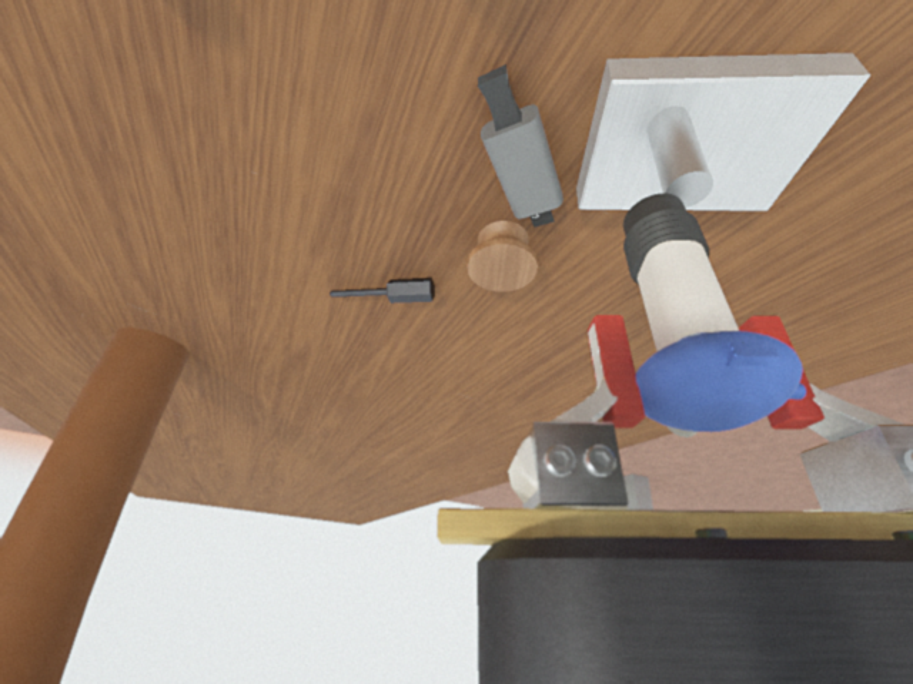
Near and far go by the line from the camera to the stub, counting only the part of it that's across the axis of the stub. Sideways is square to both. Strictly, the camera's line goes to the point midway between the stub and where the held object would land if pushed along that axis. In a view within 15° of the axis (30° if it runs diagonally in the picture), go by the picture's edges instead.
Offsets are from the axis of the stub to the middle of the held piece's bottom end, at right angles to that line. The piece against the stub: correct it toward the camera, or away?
toward the camera
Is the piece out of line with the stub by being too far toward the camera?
No
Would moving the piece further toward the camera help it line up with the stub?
Yes
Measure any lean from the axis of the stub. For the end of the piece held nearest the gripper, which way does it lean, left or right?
right
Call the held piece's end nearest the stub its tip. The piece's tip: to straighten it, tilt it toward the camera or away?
Toward, by 5°.
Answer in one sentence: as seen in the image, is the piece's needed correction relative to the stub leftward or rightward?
Its needed correction is rightward.
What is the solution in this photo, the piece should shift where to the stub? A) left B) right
B
